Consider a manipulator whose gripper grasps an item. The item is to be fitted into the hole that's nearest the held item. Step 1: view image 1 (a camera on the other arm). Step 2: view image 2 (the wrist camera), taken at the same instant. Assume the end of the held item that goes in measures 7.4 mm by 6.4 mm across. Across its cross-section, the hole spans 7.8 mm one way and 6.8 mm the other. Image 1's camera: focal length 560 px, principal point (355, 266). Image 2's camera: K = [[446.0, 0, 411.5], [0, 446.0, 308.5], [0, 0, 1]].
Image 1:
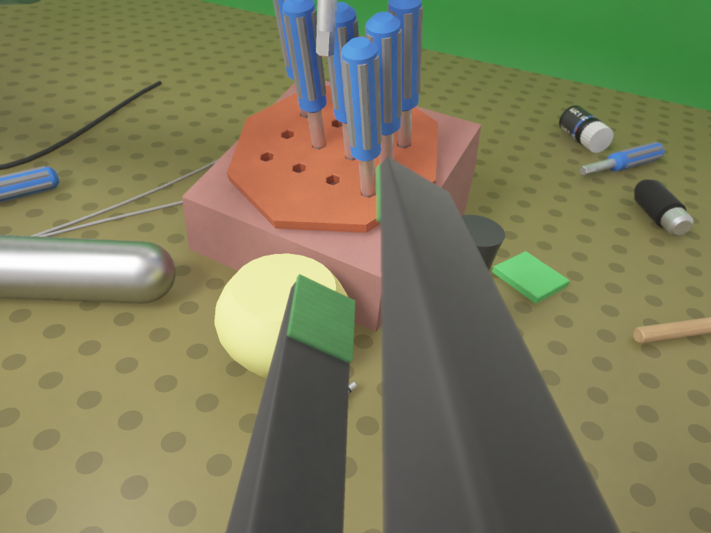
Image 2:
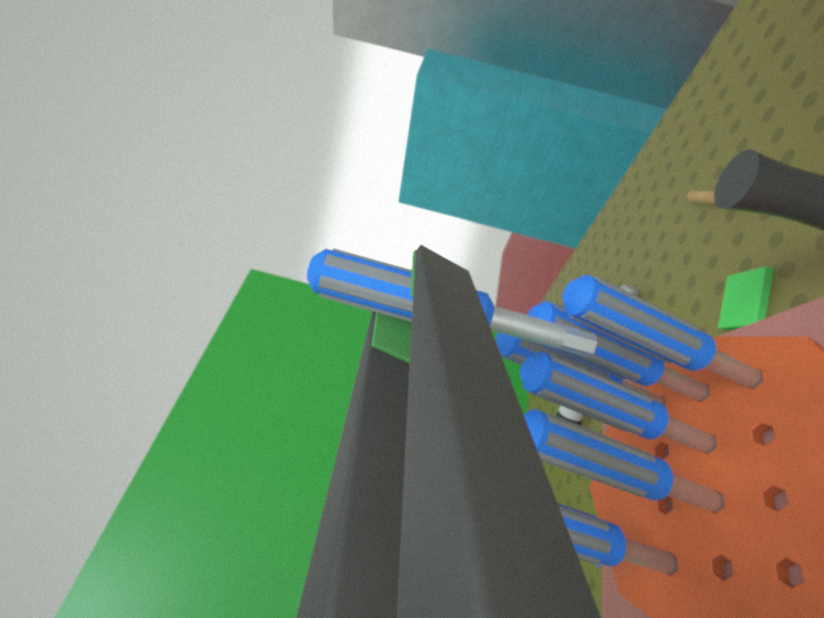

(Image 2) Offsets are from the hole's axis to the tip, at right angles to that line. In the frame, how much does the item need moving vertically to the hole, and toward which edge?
3.5 mm, toward the bottom edge

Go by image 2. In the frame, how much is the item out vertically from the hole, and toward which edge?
3.5 mm, toward the top edge

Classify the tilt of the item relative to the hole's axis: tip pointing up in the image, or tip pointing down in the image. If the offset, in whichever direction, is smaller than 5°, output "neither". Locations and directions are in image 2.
Up

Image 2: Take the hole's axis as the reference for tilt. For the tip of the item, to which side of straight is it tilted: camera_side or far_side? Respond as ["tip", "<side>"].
["tip", "camera_side"]

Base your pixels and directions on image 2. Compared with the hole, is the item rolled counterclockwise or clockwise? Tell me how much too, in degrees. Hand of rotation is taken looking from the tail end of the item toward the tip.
23° counterclockwise

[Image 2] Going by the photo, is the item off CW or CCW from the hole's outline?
It's off 23° CCW.

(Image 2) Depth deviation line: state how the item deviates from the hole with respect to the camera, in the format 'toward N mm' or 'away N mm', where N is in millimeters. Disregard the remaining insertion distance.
away 2.4 mm
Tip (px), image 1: (324, 54)
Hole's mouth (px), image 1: (333, 179)
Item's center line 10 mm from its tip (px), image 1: (326, 28)
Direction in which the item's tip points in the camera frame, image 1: [-0.08, 0.77, 0.63]
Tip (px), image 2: (592, 346)
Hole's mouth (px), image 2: (761, 433)
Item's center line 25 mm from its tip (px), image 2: (514, 324)
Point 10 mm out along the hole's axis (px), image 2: (740, 424)
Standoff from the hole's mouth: 71.9 mm
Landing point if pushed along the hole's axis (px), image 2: (760, 421)
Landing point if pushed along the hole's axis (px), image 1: (340, 182)

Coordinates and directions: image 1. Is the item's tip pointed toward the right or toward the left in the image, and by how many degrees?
Toward the left, 10°

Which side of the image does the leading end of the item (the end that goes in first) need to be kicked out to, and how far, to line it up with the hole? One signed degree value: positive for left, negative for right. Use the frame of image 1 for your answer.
-10°
